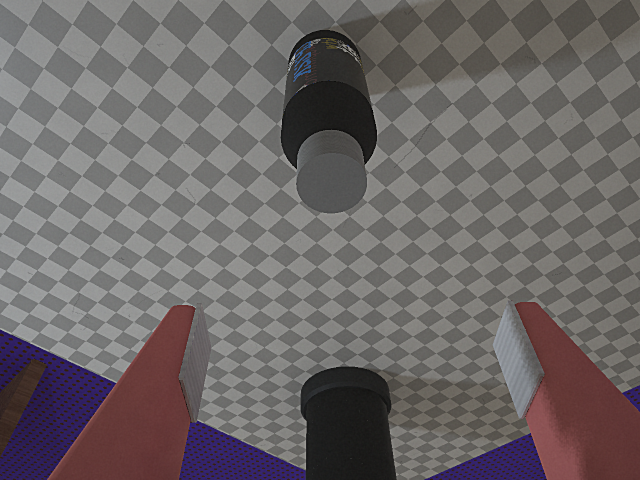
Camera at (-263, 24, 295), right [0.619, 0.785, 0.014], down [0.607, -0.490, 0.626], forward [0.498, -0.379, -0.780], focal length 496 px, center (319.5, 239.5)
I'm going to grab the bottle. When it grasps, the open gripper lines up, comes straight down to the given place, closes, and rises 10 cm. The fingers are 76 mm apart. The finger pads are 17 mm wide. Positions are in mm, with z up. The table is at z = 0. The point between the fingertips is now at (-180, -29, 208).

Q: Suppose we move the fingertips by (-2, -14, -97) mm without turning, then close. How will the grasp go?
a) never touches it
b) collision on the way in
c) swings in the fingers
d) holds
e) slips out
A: d

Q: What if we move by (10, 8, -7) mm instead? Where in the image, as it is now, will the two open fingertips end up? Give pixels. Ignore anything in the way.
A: (260, 313) and (536, 311)

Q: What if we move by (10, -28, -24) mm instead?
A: (182, 320) and (413, 318)
